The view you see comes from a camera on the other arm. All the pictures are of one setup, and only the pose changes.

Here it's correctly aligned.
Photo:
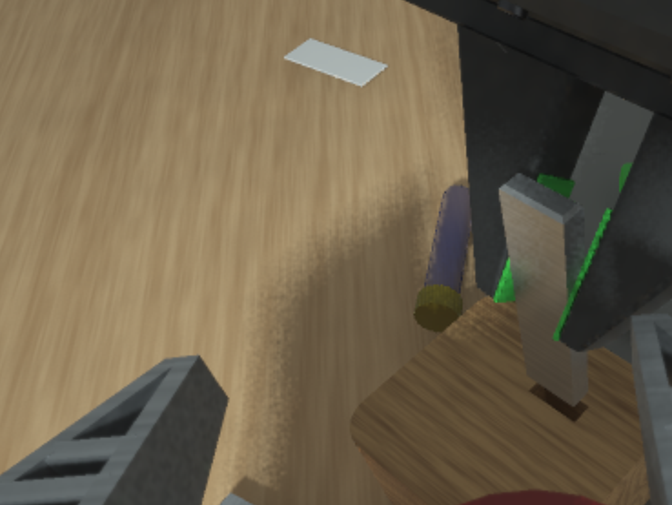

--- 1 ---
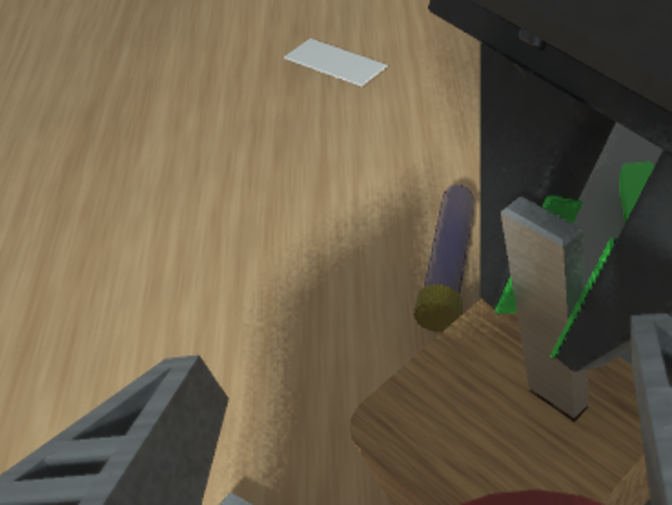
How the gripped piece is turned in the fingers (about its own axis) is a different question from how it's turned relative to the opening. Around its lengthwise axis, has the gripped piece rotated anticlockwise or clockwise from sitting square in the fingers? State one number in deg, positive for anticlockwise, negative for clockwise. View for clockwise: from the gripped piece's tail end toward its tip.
4.6

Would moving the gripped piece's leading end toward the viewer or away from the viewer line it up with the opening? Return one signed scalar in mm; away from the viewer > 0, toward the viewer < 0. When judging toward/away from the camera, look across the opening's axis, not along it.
-0.1

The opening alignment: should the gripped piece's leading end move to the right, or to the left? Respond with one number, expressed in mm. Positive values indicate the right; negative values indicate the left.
-0.1

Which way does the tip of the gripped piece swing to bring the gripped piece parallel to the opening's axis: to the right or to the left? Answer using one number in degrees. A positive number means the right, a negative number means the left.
-0.3

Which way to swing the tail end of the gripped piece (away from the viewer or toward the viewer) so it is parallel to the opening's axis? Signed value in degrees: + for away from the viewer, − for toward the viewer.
0.0

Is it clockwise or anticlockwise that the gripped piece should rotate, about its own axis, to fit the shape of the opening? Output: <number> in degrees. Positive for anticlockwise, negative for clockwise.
0.0
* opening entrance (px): [558, 398]

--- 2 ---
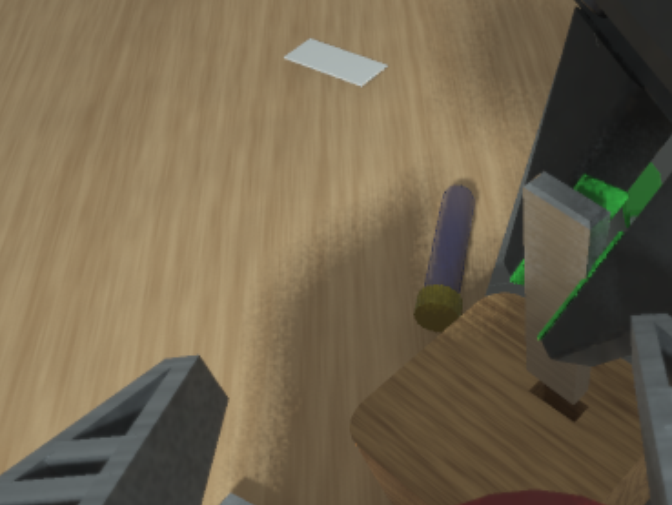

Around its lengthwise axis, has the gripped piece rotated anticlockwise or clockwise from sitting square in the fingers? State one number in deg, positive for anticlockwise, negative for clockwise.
28.5

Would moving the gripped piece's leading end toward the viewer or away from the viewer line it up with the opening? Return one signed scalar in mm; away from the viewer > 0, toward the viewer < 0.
0.1

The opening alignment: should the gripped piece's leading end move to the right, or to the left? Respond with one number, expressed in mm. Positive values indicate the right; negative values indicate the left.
0.0

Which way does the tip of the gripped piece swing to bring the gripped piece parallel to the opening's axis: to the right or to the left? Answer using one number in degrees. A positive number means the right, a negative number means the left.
4.3

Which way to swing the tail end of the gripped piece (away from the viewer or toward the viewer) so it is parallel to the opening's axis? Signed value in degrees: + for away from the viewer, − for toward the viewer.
2.6

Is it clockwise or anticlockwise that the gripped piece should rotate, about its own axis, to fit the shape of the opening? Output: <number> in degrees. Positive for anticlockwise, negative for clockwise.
0.3
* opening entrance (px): [558, 398]

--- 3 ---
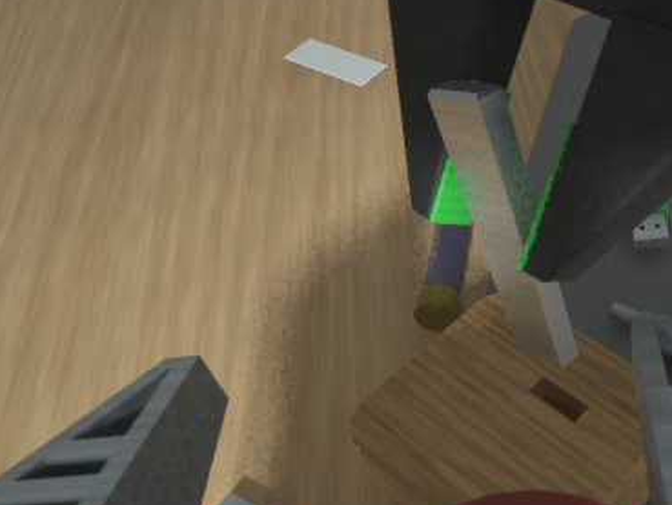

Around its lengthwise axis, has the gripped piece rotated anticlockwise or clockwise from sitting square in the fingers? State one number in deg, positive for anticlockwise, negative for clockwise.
-6.8

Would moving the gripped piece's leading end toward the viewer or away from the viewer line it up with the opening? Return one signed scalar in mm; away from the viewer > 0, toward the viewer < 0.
1.4

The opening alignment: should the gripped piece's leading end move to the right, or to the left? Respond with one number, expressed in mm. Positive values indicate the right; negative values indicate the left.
1.3

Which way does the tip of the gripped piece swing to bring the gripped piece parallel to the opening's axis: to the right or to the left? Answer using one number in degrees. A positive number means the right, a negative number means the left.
-9.9

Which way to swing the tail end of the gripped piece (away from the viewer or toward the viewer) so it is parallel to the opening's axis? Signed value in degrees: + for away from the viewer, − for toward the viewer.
-16.5

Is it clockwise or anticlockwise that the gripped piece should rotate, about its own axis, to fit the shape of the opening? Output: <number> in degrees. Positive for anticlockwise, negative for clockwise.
3.7
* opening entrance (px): [558, 398]

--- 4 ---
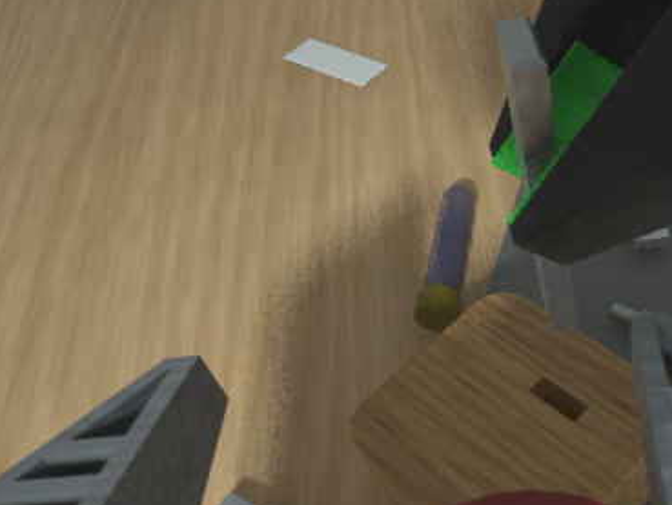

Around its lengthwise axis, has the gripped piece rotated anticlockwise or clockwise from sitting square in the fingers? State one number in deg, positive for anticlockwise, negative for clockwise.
0.1

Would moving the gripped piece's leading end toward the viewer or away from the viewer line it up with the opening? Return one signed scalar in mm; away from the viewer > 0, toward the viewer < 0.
-4.6

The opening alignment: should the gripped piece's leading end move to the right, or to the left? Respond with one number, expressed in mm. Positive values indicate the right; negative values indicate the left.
-1.7

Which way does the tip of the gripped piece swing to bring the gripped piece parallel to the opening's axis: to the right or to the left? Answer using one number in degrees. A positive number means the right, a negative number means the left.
-2.8

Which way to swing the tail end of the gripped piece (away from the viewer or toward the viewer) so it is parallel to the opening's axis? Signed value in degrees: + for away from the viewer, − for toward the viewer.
-3.1

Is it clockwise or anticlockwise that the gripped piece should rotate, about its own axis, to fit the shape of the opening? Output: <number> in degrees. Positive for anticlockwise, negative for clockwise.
38.2
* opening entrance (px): [558, 398]

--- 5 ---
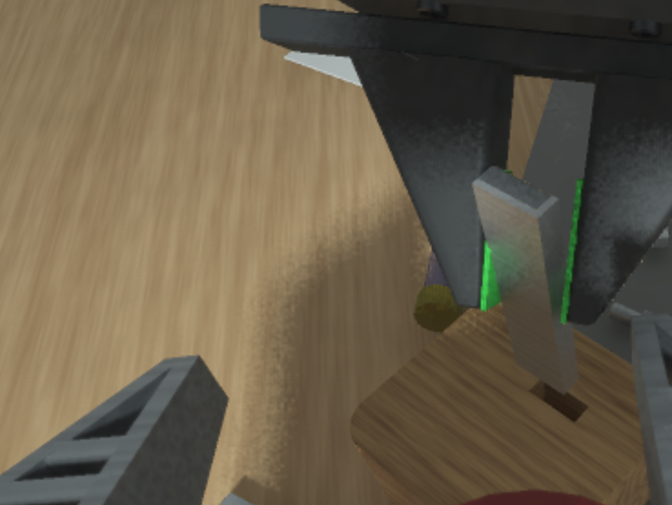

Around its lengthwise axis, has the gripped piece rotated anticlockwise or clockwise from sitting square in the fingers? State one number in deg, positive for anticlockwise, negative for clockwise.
-26.3

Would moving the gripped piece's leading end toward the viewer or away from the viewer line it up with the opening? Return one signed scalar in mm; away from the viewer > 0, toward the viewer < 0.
-2.2

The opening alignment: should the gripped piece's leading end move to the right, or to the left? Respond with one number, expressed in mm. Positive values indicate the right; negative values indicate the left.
2.0

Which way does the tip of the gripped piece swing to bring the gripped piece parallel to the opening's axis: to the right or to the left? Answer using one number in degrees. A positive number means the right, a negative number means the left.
-2.2

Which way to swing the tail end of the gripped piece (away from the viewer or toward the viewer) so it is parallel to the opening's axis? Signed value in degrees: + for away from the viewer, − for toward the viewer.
2.5

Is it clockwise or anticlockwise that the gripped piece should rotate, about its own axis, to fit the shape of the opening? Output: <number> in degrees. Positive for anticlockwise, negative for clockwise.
-1.2
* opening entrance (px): [558, 398]

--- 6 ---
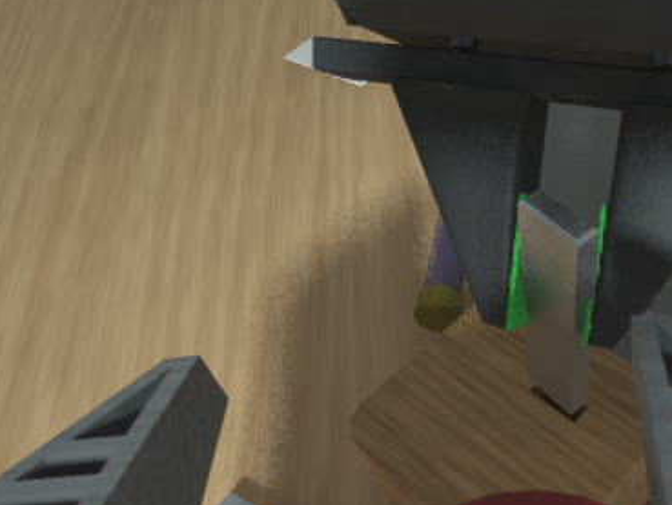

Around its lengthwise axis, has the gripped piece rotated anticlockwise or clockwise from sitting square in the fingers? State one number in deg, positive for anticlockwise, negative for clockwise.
-27.2

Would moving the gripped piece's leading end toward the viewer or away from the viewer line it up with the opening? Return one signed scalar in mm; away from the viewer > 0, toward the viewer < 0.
0.1

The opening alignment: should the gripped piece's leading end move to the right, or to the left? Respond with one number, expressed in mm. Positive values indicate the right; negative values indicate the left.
0.1

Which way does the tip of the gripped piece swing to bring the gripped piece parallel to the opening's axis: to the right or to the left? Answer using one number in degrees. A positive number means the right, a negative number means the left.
2.8

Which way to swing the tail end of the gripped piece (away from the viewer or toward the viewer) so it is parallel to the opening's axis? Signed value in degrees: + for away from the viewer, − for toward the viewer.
2.2

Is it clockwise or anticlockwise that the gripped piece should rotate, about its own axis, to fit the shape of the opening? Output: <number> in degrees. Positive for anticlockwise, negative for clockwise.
5.2
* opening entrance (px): [558, 398]

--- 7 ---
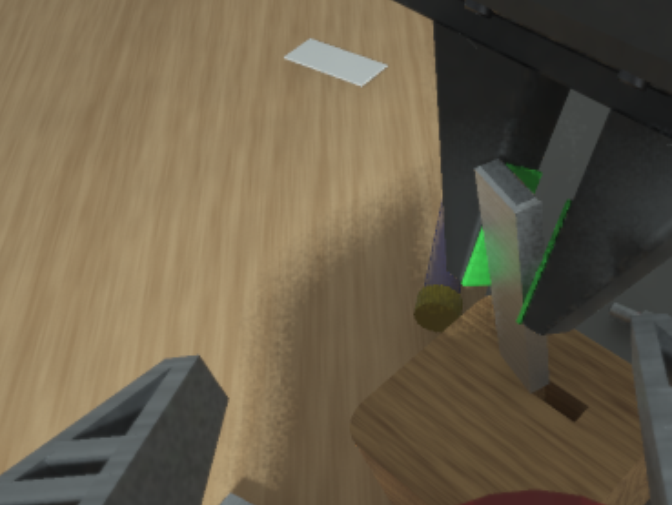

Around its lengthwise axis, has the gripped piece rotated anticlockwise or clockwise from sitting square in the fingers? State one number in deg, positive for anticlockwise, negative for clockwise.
-14.5

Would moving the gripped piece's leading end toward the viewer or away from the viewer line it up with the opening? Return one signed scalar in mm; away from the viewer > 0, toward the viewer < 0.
-8.1

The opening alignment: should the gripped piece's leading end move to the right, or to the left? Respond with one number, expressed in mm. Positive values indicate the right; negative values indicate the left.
7.5

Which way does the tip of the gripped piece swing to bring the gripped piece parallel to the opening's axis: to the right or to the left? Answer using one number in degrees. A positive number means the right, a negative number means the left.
2.1

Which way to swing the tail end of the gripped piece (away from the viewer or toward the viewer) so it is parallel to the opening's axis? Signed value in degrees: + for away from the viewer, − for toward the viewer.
-0.4

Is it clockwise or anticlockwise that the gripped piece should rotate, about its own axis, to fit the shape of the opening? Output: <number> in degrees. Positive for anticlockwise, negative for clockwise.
16.6
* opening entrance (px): [558, 398]
